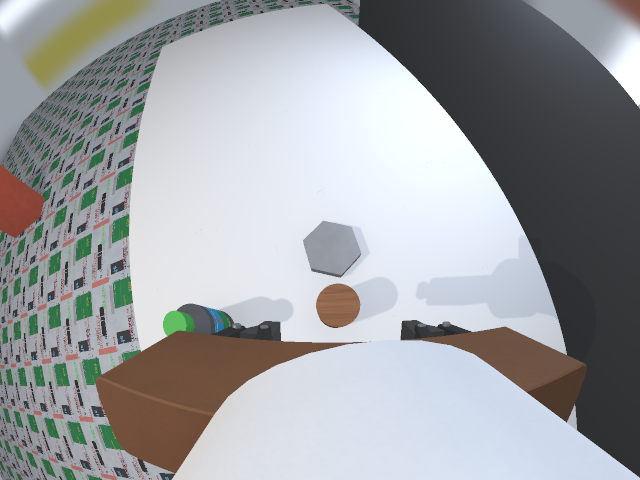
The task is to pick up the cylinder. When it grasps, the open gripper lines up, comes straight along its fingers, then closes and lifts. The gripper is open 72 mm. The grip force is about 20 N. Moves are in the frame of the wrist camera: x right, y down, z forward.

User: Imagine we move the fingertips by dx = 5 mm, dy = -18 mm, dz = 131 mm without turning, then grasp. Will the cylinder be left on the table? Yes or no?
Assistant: Yes
